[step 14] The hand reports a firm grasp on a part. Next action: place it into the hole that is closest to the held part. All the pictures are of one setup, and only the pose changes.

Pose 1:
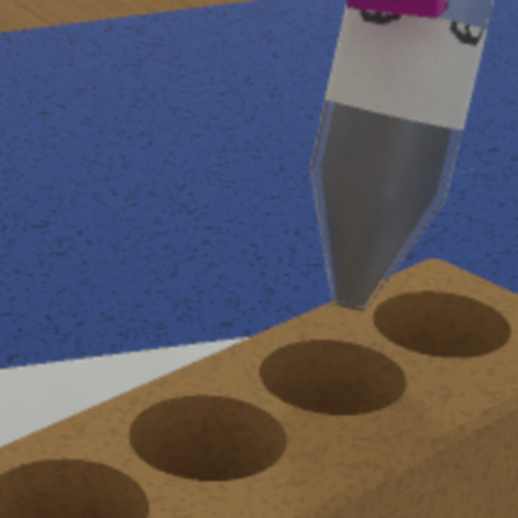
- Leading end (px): x=349, y=306
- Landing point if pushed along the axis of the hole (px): x=343, y=363
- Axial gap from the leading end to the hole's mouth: 11.4 mm

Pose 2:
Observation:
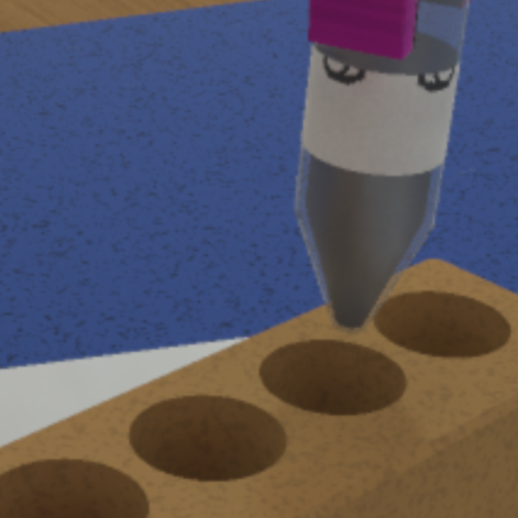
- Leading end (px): x=349, y=325
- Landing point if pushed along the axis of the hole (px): x=345, y=357
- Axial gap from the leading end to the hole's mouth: 6.6 mm

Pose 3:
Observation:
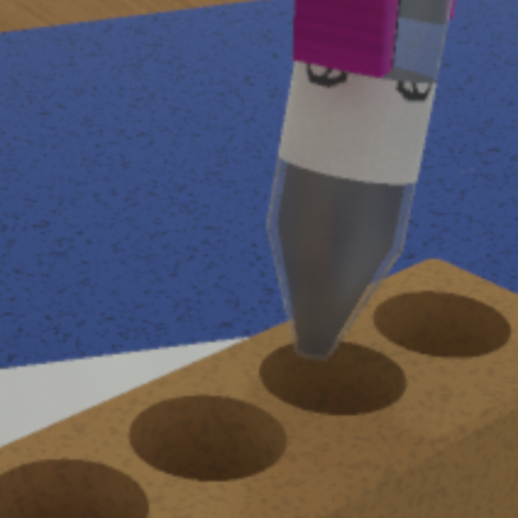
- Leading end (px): x=311, y=355
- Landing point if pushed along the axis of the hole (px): x=311, y=362
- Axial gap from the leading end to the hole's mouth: 1.6 mm

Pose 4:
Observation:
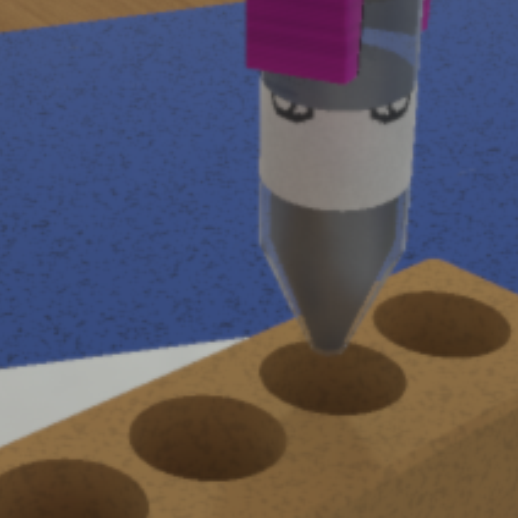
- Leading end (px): x=327, y=345
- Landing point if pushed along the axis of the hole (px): x=324, y=384
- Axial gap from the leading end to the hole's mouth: 7.7 mm

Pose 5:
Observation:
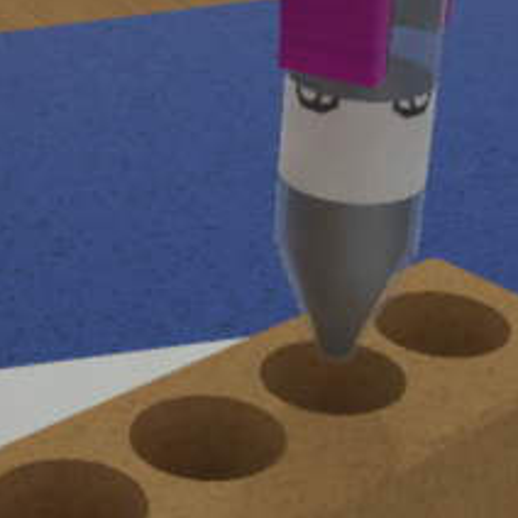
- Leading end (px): x=335, y=354
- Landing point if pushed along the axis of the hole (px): x=332, y=376
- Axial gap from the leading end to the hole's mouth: 4.4 mm

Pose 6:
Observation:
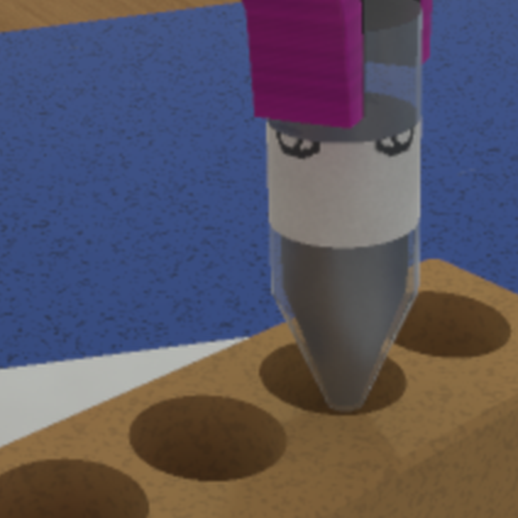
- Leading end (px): x=345, y=402
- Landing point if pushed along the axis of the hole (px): x=345, y=404
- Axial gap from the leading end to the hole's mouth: 0.4 mm

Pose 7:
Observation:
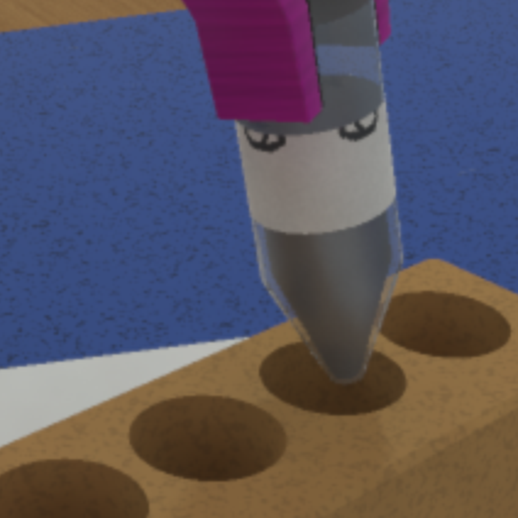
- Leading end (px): x=346, y=374
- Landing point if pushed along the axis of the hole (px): x=346, y=378
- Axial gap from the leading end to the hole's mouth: 0.8 mm

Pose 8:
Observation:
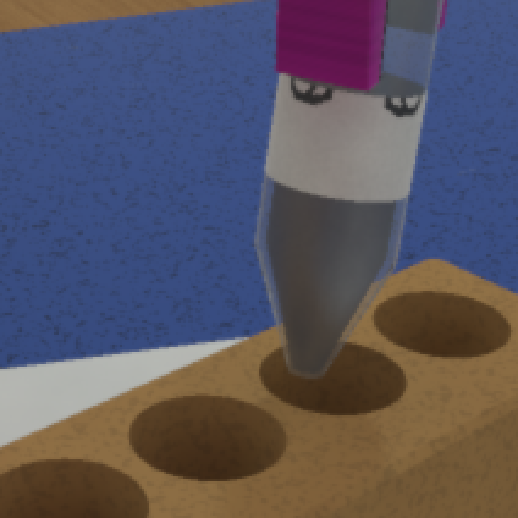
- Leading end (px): x=305, y=371
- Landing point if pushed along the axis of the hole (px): x=304, y=385
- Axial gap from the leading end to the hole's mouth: 2.8 mm
